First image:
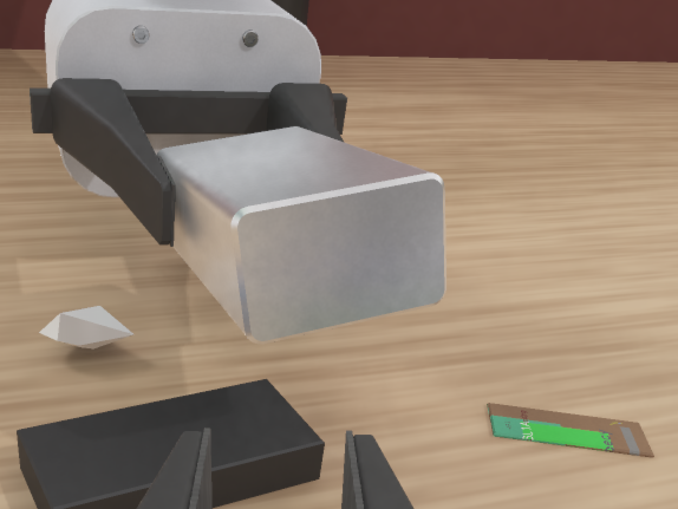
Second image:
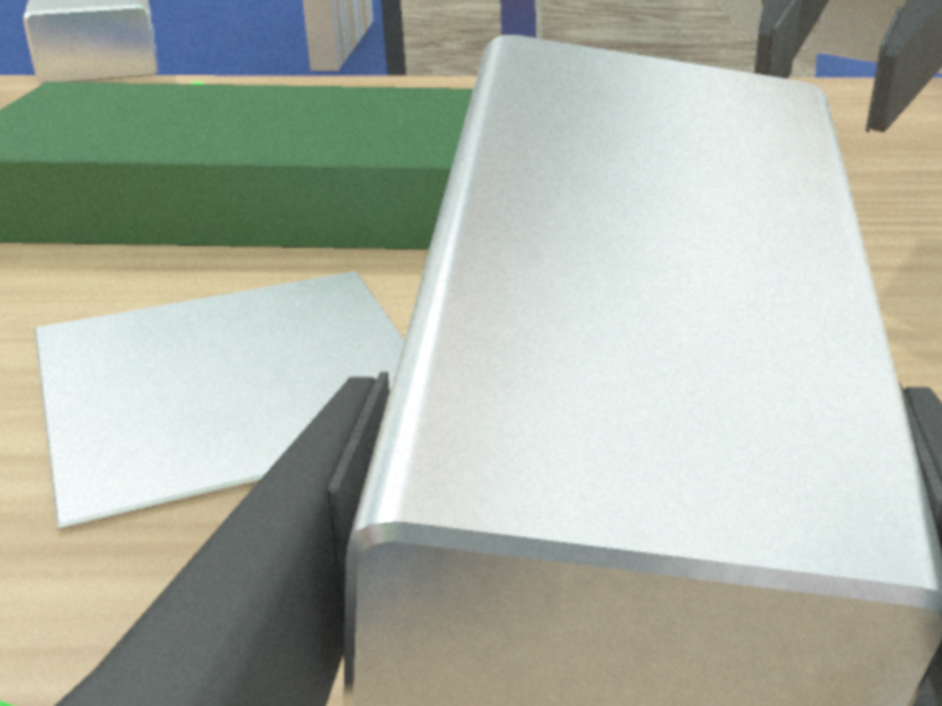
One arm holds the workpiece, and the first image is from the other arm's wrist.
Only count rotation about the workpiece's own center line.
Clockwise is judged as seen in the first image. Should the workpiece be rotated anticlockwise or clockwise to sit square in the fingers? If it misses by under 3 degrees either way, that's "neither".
Clockwise

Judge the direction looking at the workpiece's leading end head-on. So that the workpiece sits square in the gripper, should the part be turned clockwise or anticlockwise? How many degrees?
Clockwise, 9 degrees

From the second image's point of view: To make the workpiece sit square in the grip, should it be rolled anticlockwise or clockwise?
Anticlockwise

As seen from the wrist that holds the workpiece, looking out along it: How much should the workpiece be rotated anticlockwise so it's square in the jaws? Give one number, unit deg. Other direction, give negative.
9
